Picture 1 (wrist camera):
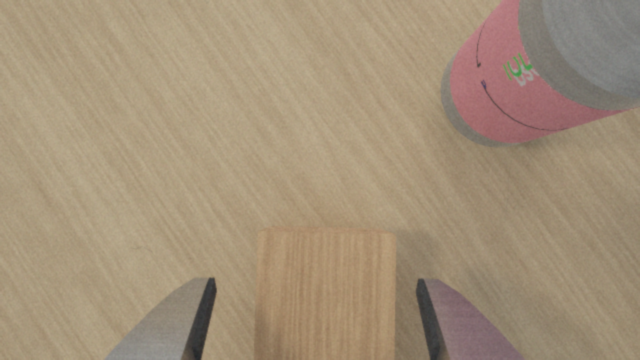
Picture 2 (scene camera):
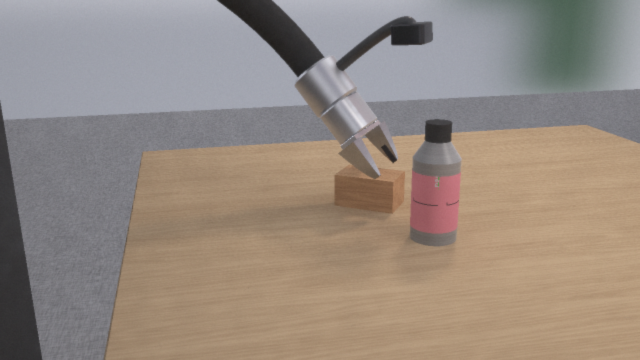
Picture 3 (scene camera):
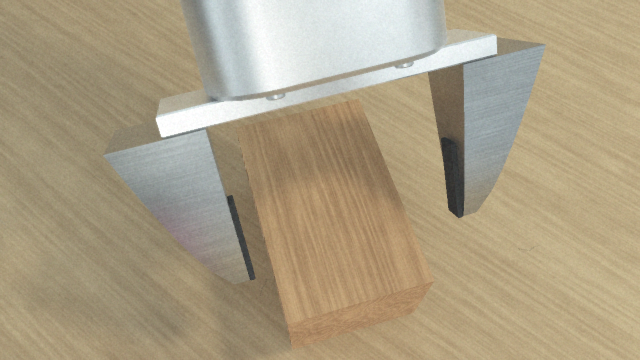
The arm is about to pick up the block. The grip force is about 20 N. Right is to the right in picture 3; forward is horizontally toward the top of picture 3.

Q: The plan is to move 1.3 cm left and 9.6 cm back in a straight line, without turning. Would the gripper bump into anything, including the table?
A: Yes
